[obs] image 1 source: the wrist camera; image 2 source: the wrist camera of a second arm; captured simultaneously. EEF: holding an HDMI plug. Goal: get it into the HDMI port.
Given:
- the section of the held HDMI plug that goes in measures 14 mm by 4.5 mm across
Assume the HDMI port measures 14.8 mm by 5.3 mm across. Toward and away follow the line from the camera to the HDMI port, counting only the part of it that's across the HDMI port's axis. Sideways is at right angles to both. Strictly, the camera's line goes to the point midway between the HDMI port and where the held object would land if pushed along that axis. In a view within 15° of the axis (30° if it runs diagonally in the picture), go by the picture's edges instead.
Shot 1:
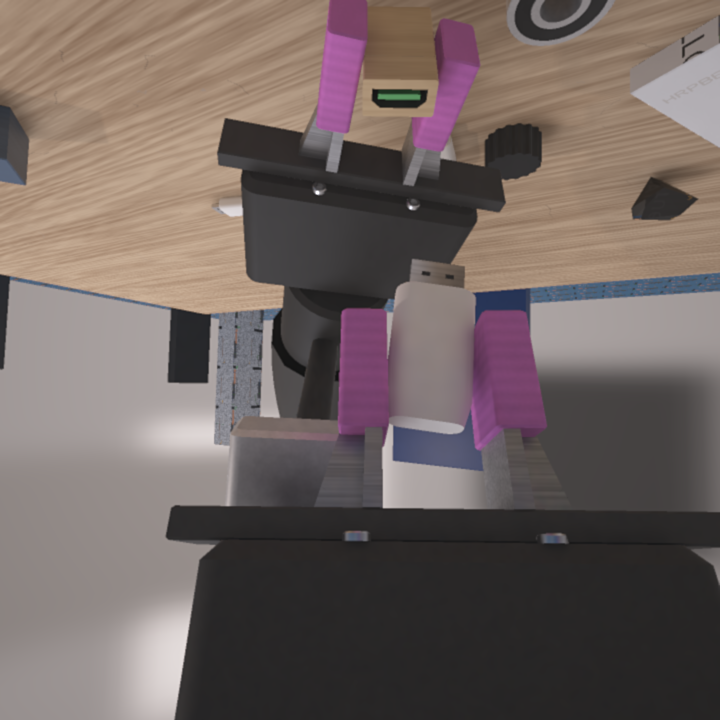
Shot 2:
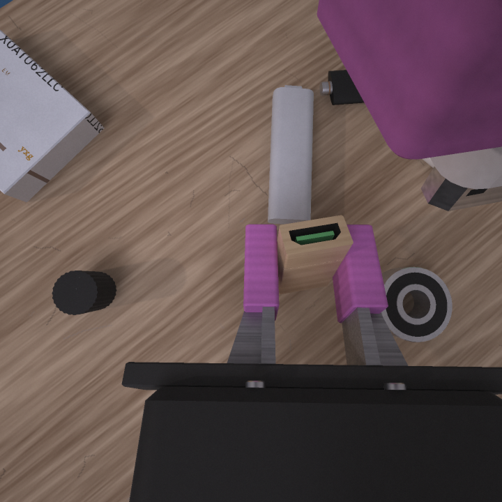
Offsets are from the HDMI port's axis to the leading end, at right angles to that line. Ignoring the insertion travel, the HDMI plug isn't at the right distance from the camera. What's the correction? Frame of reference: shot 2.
Move it farther from the camera.
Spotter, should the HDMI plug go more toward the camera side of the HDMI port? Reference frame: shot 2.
No
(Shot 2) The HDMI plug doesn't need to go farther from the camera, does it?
Yes, it does.
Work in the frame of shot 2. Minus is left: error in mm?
21.0 mm
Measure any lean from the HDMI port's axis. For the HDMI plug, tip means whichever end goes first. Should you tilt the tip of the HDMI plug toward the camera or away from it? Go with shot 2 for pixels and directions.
toward
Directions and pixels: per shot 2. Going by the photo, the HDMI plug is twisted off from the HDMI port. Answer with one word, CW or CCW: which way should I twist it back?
CCW
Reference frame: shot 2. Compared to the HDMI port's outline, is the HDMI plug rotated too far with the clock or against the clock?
with
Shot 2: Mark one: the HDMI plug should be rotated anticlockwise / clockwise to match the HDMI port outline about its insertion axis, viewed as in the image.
anticlockwise
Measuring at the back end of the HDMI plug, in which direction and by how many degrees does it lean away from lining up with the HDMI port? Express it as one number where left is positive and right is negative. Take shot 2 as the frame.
+5°
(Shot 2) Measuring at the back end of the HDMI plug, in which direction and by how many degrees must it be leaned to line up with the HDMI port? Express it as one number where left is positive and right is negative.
-5°
